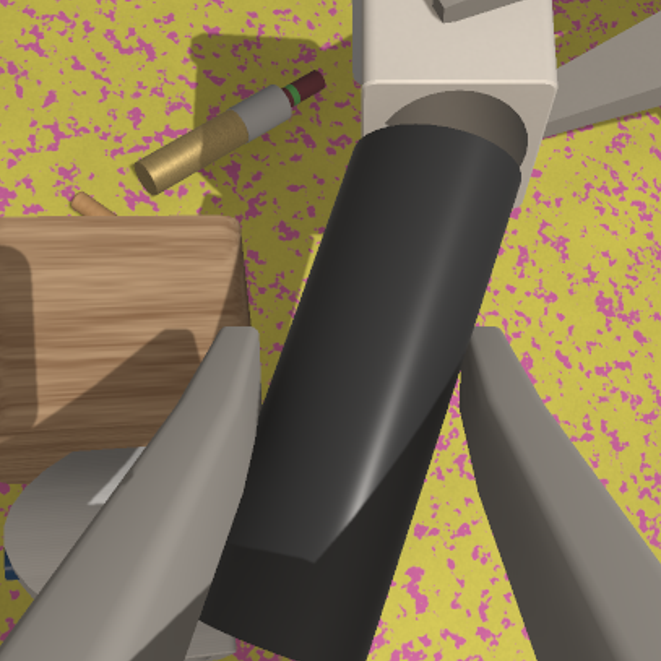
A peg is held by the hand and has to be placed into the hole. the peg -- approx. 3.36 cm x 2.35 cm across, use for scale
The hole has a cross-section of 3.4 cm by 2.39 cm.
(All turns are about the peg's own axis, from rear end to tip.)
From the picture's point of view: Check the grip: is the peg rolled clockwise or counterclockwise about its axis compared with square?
Clockwise

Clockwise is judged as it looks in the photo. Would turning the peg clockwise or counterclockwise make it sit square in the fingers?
Counterclockwise

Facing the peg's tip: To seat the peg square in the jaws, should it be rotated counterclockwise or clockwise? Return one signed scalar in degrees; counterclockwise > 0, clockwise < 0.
-25

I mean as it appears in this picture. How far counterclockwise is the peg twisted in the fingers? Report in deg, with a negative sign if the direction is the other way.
-25
